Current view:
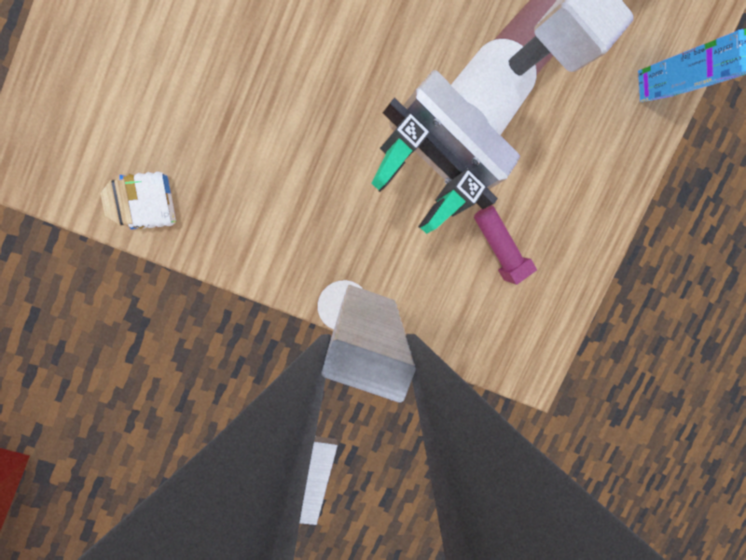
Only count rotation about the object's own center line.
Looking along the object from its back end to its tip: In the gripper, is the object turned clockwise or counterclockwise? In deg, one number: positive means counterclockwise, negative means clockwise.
-20.0
